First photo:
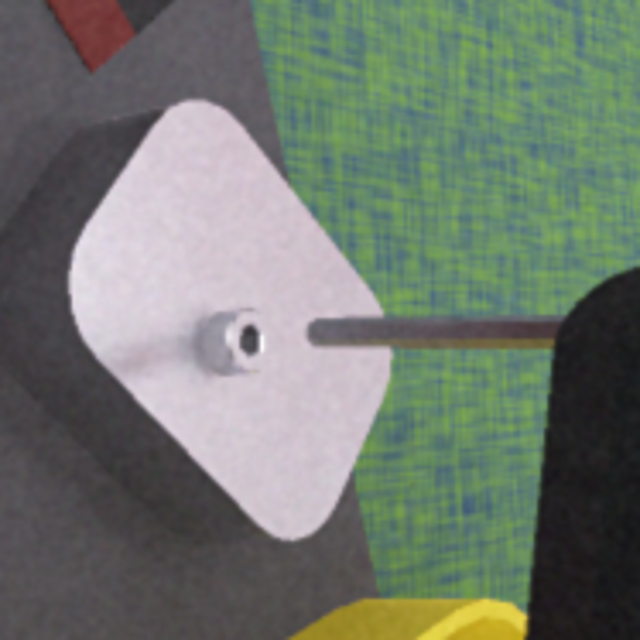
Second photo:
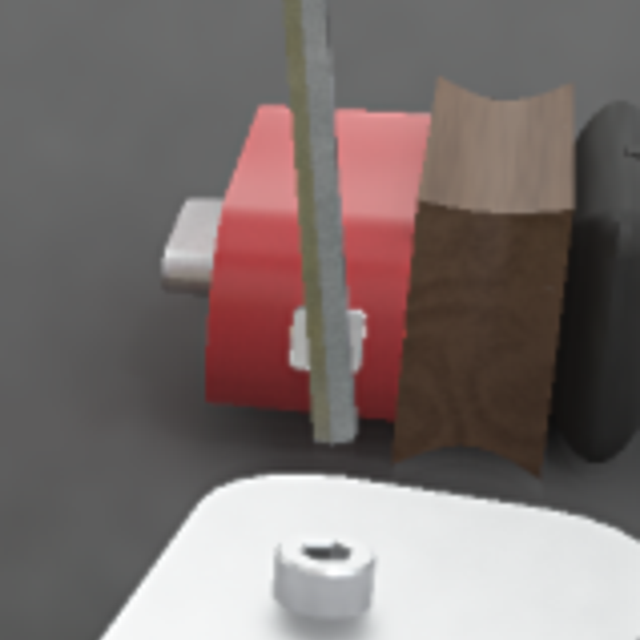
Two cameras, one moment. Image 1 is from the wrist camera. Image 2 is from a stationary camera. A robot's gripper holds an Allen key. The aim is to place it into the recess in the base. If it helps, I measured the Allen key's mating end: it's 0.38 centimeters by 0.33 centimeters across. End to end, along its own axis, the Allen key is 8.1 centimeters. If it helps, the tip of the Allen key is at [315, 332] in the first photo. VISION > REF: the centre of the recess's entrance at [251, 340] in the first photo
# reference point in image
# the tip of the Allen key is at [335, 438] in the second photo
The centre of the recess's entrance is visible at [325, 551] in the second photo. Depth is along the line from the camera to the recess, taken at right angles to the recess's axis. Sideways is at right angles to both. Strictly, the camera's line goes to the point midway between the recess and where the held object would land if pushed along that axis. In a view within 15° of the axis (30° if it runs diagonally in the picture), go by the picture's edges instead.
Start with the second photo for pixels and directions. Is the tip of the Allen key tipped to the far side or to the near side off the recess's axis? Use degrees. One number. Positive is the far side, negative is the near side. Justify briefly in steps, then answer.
If it were straight, the Allen key would be seen about 67° from end-on
It's seen about 72° from end-on
Its tail end leans 72 - 67 = 5° to the far side, so its tip points to the near side
Final answer: -5
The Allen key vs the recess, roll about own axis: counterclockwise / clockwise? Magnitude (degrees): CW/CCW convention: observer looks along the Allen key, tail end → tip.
Hard to tell from this view: probably between 22° clockwise and 13° counterclockwise. I'd look again from closer, or from another side.
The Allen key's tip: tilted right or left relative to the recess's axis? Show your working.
Tip at [335, 438]
30 mm back along its center line: [312, 102]
If it were straight, that would be at [364, 108]
The difference has a component of 52.8 px left
At about 12.63 px/mm, that's 52.8 / 12.63 = 4.2 mm
Its tail end leans asin(4.2 / 30) = 8° that way, so its tip points right
Final answer: right
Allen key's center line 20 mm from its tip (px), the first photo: [428, 332]
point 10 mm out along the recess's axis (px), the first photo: [311, 334]
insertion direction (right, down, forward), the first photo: [-0.86, 0.16, 0.48]
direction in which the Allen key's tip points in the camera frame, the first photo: [-0.79, 0.09, 0.61]
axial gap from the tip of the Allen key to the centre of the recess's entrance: 10.9 mm
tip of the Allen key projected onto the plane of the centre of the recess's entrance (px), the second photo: [325, 550]
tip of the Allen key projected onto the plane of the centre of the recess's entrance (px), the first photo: [250, 339]
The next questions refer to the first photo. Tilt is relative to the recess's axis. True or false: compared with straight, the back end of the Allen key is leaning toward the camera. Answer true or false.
true
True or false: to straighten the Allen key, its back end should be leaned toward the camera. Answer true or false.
false
